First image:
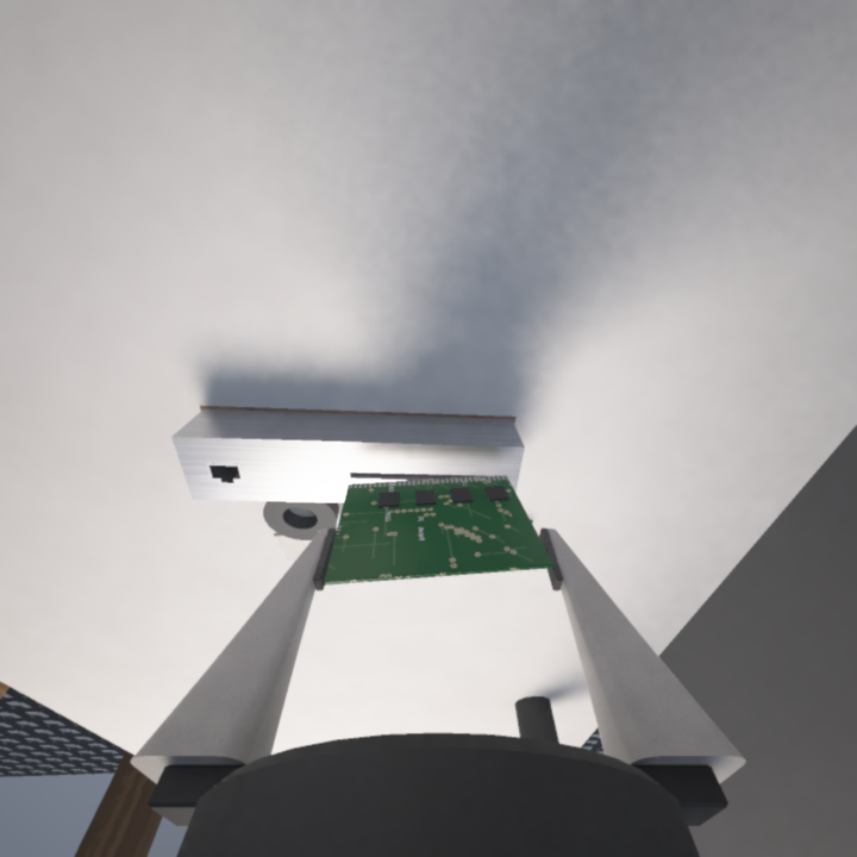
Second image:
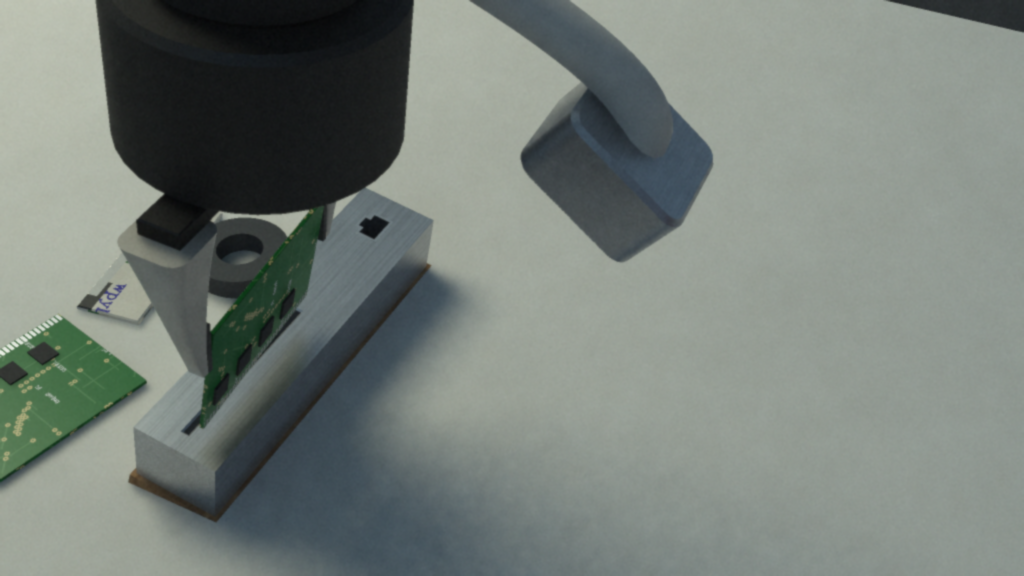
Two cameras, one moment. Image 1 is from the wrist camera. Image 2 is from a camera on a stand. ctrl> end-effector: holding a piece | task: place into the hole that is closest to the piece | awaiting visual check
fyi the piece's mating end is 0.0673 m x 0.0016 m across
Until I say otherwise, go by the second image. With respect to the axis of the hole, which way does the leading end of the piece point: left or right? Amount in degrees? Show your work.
Leading end at (255, 358)
50 mm back along its center line: (269, 270)
If it were straight, that would be at (258, 257)
The difference has a component of 10.5 px right
At about 3.19 px/mm, that's 10.5 / 3.19 = 3.3 mm
Its back end leans asin(3.3 / 50) = 4° that way, so its leading end points left
So: 4 degrees left

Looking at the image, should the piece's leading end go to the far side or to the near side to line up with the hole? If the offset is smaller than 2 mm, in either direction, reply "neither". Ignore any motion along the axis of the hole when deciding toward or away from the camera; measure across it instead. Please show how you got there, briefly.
The second image: leading end at (255, 358), hole at (245, 368)
The first image: leading end at (428, 480), hole at (427, 477)
Let g be the gap along the axis, d the offset away from the second image's camera, and s the offset to the right in the second image
s ≈ 3.4 mm
In the second image it looks 3.4 mm out along the axis: 0.64 g + 0.77 d = 3.4
In the first image it looks 0.5 mm across the axis (right is positive): -0.87 d - 0.5 s = 0.5
Solving: g = 8.4 mm, d = -2.5 mm
So: Far side

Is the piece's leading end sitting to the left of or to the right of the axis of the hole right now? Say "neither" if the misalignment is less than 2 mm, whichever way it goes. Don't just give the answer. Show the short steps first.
Leading end at (255, 358), hole at (245, 368)
Gap along the axis ≈ 8.5 mm
Pushed straight in, it lands at (254, 374)
Its miss has a component of 10.0 px right
Scale that way ≈ 2.9 px/mm
Offset = 10.0 / 2.9 = 3.4 mm
So: Right

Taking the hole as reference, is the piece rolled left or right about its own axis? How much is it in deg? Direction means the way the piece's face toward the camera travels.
3 degrees right

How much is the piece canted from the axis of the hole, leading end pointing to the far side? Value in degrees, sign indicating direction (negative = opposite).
6
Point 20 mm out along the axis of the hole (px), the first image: (427, 506)
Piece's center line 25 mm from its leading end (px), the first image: (433, 515)
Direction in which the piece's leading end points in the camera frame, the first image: [-0.09, -0.39, 0.91]
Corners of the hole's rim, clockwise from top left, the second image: (294, 309), (300, 312), (190, 432), (184, 429)
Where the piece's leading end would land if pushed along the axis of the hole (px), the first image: (428, 469)

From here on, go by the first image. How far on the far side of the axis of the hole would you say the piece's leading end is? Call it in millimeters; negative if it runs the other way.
-4.3

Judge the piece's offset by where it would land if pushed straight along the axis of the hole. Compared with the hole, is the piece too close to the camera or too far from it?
Too close

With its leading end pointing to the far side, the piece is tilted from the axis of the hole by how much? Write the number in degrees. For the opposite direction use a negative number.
6

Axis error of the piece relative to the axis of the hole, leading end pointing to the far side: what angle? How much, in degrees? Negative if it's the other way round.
6
